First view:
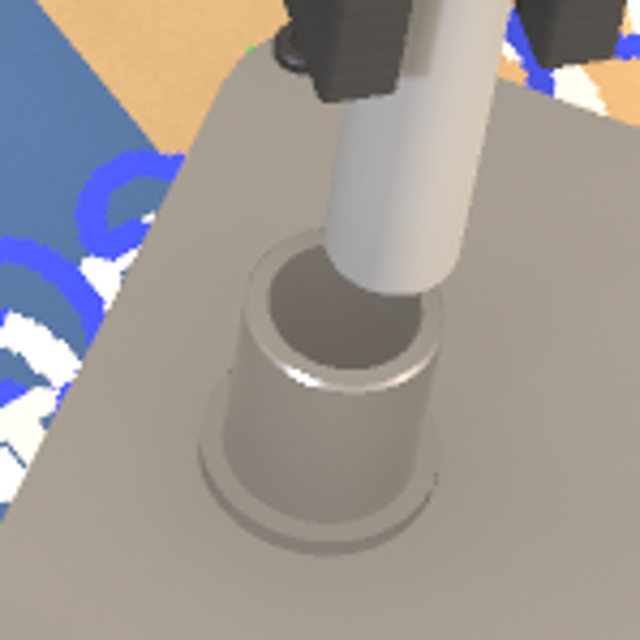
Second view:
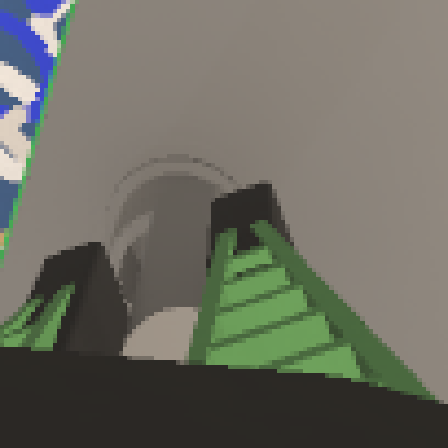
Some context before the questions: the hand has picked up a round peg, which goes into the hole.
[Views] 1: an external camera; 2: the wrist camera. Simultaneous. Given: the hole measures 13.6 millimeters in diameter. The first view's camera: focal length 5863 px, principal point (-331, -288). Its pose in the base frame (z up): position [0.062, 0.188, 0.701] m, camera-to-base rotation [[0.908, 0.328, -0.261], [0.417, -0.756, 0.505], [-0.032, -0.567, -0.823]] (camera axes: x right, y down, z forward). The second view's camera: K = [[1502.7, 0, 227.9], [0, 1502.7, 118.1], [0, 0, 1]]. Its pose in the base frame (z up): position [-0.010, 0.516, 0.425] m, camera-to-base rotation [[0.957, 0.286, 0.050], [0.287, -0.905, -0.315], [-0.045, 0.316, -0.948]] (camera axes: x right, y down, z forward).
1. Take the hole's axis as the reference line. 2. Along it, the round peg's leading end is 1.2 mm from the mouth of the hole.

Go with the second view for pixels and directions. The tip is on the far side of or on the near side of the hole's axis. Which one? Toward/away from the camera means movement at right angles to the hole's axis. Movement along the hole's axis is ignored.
Near side
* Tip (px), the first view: (391, 239)
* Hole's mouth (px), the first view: (345, 306)
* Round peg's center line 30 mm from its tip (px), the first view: (432, 28)
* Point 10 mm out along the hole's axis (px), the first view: (357, 238)
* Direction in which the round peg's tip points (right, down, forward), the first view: [-0.02, 0.66, 0.75]
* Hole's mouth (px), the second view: (171, 275)
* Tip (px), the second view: (197, 225)
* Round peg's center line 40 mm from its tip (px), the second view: (187, 328)
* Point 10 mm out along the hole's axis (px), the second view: (167, 299)
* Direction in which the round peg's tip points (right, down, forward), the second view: [0.01, -0.19, 0.98]
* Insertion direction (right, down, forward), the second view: [0.01, -0.19, 0.98]
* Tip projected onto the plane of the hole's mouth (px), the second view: (197, 223)
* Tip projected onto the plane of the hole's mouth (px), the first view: (389, 247)
